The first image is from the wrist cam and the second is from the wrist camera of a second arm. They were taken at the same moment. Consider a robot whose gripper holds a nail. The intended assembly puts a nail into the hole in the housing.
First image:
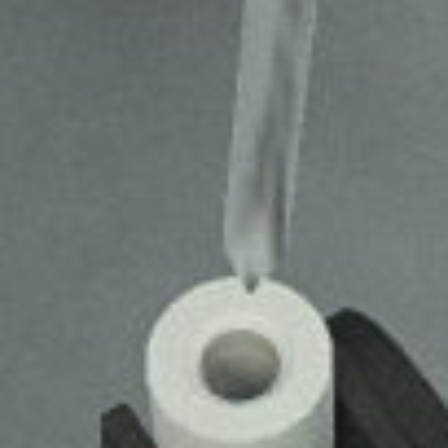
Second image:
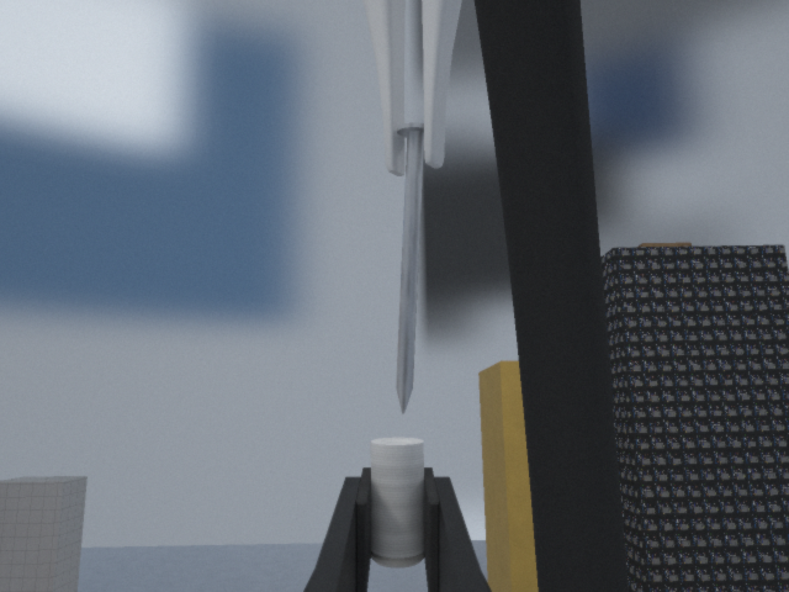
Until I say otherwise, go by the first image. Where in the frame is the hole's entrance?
(239, 357)
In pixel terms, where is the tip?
(249, 289)
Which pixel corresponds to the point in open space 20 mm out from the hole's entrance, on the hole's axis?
(227, 190)
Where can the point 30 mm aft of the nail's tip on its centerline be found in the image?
(277, 30)
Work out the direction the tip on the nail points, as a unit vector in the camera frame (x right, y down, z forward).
[-0.09, 0.67, 0.74]
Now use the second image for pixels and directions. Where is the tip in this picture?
(403, 413)
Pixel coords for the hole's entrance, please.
(397, 441)
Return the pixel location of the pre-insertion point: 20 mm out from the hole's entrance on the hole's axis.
(396, 356)
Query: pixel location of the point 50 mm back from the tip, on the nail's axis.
(412, 205)
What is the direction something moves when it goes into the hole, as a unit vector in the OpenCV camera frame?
[0.01, 1.00, -0.09]
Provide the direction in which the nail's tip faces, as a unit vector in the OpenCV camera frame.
[-0.05, 1.00, -0.01]
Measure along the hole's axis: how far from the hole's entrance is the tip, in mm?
6.4 mm
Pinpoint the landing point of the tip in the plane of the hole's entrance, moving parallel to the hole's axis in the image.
(403, 440)
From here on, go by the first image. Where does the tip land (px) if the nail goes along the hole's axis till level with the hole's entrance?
(253, 340)
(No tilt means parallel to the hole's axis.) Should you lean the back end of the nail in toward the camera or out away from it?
away
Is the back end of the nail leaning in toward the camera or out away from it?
toward
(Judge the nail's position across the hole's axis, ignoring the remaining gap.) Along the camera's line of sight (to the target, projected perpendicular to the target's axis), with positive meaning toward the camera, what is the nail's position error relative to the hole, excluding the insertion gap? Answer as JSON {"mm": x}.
{"mm": -1.2}
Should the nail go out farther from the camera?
No
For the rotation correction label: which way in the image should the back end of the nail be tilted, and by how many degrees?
Left, 5°
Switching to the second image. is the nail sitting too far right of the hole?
yes
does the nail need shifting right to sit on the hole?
no
